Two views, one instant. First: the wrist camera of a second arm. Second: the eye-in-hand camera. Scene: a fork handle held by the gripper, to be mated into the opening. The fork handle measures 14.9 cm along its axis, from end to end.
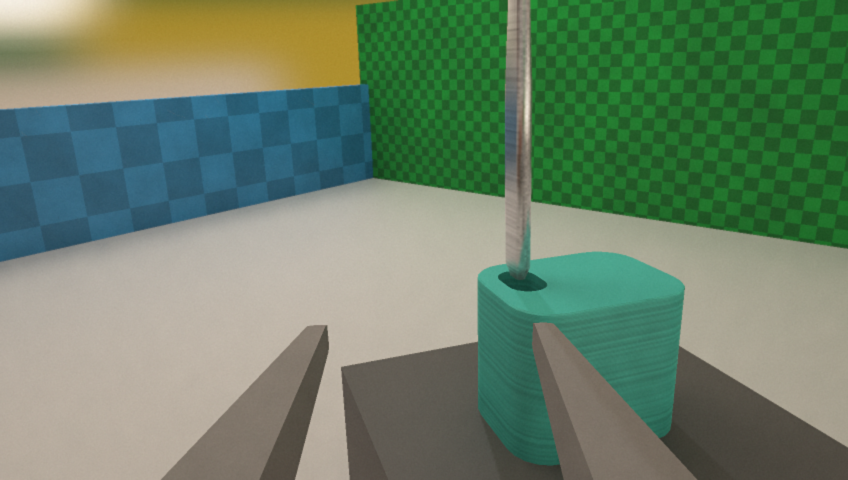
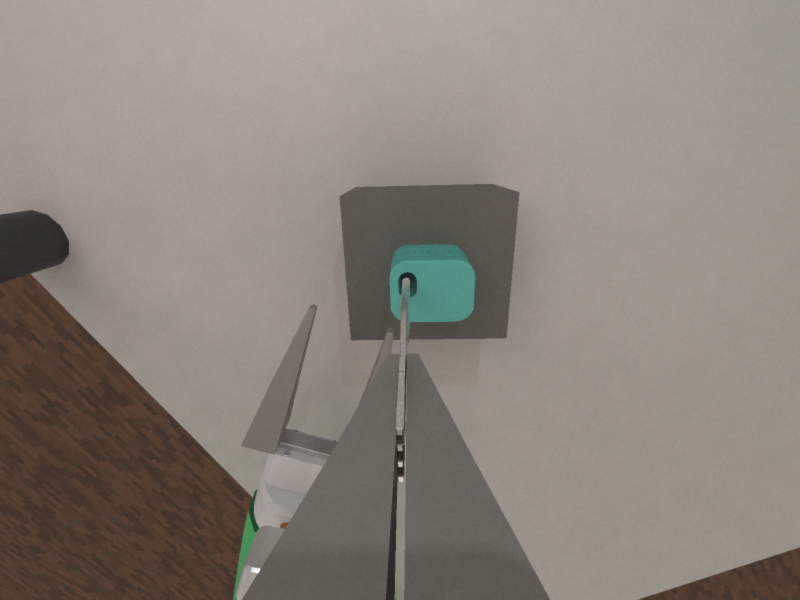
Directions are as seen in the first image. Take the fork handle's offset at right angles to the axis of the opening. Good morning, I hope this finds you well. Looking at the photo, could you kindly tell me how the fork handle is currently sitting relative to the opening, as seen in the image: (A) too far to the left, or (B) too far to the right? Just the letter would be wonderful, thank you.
A
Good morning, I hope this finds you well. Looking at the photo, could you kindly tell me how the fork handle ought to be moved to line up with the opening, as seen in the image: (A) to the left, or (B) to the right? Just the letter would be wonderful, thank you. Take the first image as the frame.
B
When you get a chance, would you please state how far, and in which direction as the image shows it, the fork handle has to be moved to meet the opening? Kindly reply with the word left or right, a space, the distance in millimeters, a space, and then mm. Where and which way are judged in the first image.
right 1 mm
